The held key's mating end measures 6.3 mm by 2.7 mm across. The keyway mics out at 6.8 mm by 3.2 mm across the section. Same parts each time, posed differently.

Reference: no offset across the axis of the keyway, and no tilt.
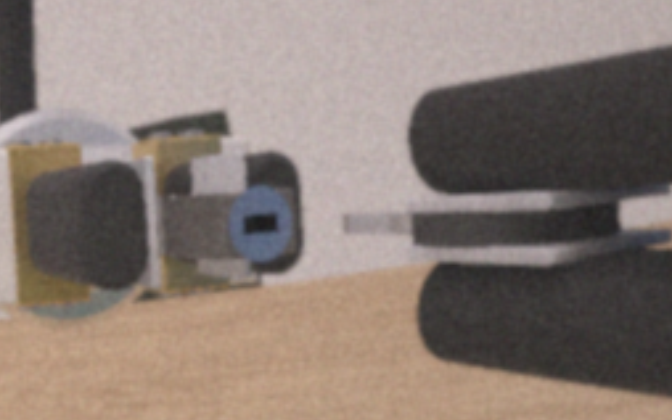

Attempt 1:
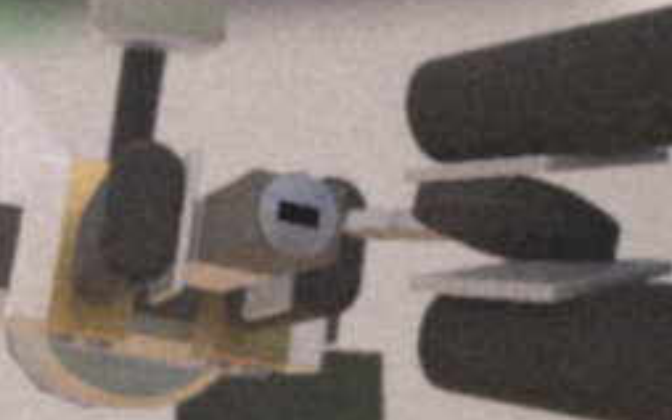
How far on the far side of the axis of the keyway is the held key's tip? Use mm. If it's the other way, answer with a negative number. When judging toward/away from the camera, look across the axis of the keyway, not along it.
+6.4
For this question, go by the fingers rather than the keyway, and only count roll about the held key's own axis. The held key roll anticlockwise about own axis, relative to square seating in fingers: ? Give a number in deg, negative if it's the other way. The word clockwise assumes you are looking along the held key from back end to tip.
-24
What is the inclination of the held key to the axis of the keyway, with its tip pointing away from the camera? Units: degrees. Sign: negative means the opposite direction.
-6
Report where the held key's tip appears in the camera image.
(348, 223)
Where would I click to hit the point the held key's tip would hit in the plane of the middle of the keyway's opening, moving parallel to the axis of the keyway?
(344, 225)
